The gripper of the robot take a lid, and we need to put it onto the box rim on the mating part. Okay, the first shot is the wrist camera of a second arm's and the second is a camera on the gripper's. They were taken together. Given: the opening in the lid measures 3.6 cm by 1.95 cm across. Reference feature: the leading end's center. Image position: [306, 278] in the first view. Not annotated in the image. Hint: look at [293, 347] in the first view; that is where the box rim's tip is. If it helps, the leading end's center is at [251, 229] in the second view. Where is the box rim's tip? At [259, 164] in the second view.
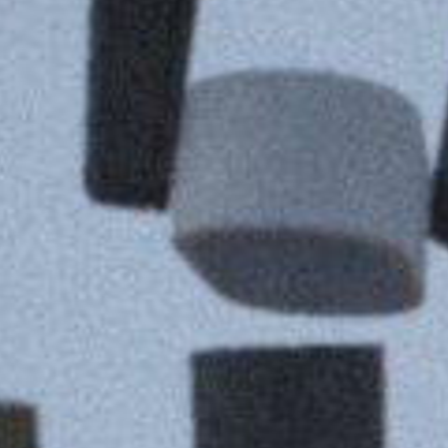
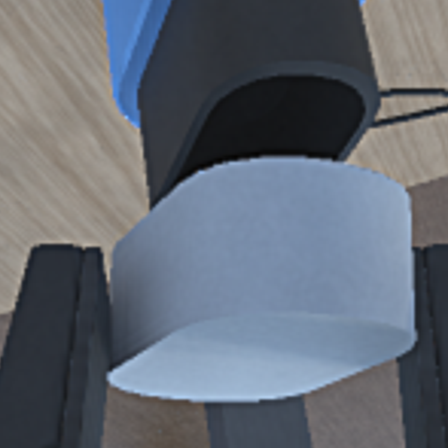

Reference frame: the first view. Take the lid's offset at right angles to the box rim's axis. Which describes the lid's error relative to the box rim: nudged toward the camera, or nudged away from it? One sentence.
It's nudged away from the camera.
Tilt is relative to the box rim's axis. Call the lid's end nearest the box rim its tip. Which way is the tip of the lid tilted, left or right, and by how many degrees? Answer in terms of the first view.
Left, 5 degrees
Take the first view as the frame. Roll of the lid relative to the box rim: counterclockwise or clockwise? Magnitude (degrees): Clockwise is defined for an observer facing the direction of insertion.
5 degrees clockwise
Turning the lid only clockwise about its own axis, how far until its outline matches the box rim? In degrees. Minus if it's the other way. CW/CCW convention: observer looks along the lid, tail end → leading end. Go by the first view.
-5
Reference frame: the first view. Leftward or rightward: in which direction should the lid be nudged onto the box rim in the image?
Leftward
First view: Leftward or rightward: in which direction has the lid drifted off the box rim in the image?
Rightward
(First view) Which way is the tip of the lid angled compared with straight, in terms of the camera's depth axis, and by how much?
Toward the camera, 11°
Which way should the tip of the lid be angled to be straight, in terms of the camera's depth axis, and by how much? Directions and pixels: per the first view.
Away from the camera, 11°
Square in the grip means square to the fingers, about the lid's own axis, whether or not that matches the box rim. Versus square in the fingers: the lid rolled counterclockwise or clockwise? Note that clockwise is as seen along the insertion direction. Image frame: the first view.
clockwise
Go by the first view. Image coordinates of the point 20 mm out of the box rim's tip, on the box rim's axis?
[287, 150]
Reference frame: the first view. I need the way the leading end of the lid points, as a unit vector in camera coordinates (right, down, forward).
[-0.06, 0.99, -0.11]
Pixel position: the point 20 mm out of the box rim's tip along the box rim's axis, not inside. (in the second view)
[288, 333]
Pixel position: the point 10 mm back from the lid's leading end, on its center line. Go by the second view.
[251, 321]
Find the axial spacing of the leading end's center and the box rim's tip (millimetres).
7.1
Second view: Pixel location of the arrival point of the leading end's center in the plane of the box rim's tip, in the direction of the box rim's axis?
[241, 172]
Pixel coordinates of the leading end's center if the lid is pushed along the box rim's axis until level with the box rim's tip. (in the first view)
[308, 346]
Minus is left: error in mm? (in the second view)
-2.0 mm
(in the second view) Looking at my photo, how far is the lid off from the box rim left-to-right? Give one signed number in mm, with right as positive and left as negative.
-2.0 mm
